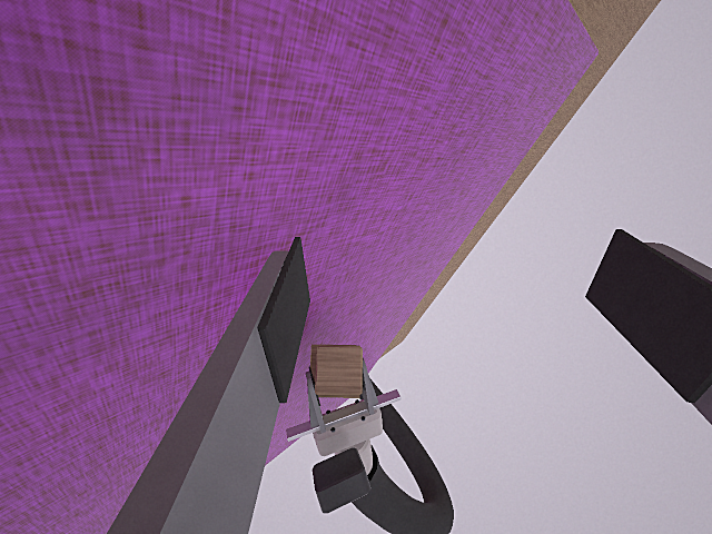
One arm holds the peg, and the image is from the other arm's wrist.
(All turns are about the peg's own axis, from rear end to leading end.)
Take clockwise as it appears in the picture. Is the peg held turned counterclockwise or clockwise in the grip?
clockwise

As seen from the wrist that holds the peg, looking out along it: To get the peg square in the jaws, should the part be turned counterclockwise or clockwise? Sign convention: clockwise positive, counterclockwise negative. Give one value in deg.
19

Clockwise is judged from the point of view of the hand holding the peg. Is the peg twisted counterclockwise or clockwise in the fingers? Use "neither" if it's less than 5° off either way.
counterclockwise
